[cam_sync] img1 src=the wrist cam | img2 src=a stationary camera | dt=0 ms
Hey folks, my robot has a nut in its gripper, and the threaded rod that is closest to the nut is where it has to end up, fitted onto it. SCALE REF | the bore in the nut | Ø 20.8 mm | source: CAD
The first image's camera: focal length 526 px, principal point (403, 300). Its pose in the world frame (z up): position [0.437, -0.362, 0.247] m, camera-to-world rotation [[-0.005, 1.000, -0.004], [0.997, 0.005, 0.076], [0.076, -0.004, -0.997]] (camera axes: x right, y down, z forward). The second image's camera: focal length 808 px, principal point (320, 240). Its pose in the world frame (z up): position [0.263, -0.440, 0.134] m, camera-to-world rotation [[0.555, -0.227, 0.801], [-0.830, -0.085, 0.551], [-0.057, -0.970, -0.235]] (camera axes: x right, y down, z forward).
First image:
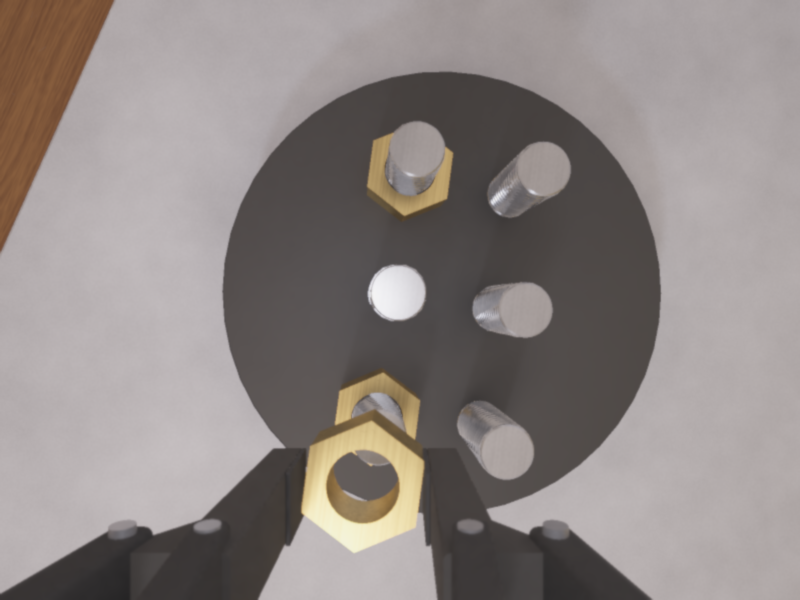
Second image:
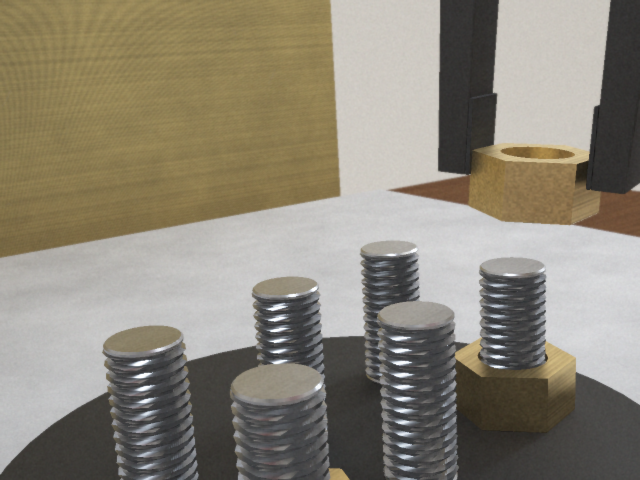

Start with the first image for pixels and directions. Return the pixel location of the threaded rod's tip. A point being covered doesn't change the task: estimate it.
(379, 437)
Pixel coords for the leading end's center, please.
(367, 467)
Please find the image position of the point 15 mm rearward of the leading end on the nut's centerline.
(363, 484)
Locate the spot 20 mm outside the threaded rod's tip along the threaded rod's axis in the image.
(381, 454)
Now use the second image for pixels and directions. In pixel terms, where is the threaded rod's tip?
(512, 265)
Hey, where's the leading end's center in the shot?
(532, 210)
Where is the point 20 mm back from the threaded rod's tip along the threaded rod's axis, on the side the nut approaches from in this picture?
(512, 198)
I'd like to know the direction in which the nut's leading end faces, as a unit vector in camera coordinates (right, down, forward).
[-0.01, 0.96, 0.27]
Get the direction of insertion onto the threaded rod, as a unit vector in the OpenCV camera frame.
[0.06, 0.97, 0.24]
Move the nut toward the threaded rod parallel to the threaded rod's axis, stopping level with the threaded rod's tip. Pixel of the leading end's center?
(532, 262)
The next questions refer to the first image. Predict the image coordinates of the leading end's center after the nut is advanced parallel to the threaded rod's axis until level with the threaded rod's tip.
(366, 452)
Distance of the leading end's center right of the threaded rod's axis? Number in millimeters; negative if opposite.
-4.6
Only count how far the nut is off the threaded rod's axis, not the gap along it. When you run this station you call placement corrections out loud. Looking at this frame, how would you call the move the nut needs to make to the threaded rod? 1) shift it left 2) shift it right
2
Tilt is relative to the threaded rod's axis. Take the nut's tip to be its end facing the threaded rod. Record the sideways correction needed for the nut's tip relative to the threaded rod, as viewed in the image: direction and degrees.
Left, 4°
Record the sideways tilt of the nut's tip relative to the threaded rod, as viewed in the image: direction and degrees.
Right, 4°
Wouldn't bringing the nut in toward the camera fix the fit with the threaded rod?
Yes
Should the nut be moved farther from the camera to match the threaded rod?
No
